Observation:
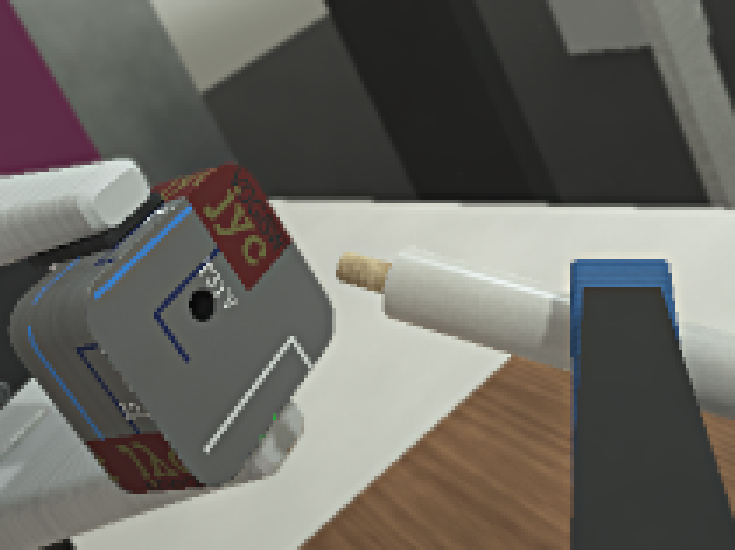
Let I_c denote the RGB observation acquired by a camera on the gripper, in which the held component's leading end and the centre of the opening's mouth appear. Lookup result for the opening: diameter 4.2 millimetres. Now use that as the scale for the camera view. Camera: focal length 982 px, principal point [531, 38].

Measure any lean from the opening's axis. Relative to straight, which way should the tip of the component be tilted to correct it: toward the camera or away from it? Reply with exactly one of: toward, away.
away
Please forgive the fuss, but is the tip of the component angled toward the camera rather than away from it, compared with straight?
Yes
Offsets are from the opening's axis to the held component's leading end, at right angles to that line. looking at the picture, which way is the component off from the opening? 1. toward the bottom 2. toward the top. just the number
2
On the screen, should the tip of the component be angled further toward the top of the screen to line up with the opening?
No
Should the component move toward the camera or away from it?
away
